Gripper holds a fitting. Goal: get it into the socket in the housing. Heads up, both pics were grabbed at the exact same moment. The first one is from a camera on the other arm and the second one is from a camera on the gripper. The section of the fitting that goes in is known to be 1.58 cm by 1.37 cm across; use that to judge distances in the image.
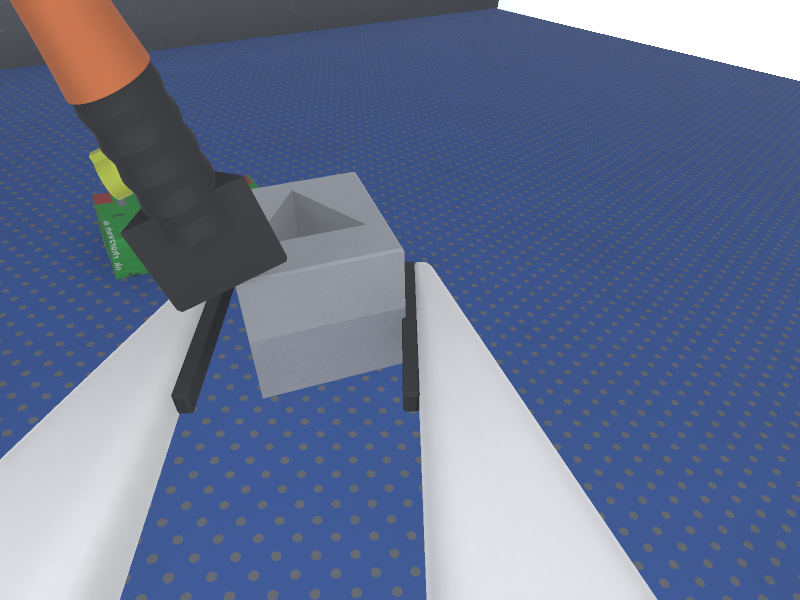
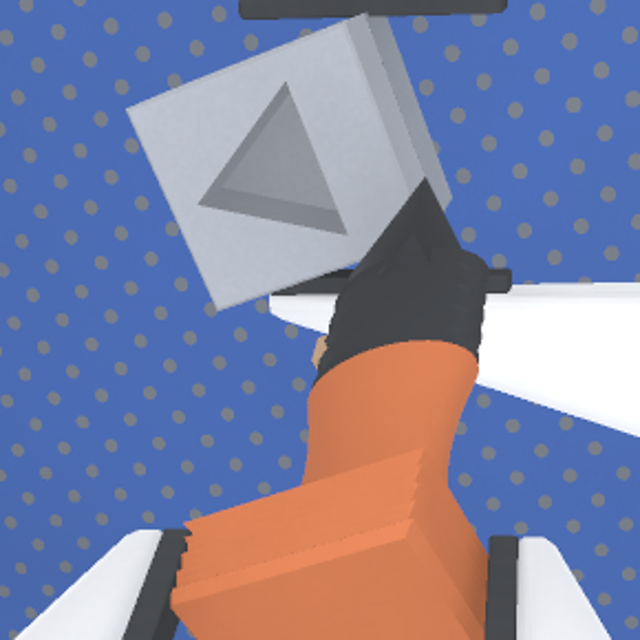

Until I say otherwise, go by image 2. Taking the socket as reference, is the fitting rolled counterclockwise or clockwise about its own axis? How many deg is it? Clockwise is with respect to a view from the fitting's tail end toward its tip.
3 degrees counterclockwise
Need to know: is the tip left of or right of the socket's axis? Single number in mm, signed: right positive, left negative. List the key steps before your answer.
Tip at [420, 245], socket at [276, 175]
Gap along the axis ≈ 1.9 mm
Pushed straight in, it lands at [422, 241]
Its miss has a component of 143.0 px right
Scale that way ≈ 8.44 px/mm
Offset = 143.0 / 8.44 = 16.9 mm
=> 16.9
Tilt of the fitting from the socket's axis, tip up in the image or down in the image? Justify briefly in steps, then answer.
Tip at [420, 245]
50 mm back along its center line: [361, 534]
If it were straight, that would be at [328, 391]
The difference has a component of 151.4 px down in the image
At about 10.84 px/mm, that's 151.4 / 10.84 = 14.0 mm
Its tail end leans asin(14.0 / 50) = 16° that way, so its tip points up in the image
=> up
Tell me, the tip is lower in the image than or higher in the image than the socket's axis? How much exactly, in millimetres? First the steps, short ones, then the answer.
Tip at [420, 245], socket at [276, 175]
Gap along the axis ≈ 1.9 mm
Pushed straight in, it lands at [422, 241]
Its miss has a component of 63.2 px down in the image
Scale that way ≈ 8.71 px/mm
Offset = 63.2 / 8.71 = 7.3 mm
=> 7.3 mm lower
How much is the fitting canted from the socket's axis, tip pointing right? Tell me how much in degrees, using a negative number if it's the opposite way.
-2
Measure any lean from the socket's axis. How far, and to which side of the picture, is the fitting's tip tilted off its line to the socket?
2° to the left
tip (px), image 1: [231, 270]
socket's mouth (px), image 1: [303, 219]
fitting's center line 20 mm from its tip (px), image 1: [149, 141]
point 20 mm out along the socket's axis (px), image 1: [286, 96]
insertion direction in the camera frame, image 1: [0.02, 0.78, 0.62]
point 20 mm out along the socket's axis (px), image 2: [228, 212]
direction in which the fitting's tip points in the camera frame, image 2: [0.07, -0.69, 0.72]
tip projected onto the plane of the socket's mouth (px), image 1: [233, 281]
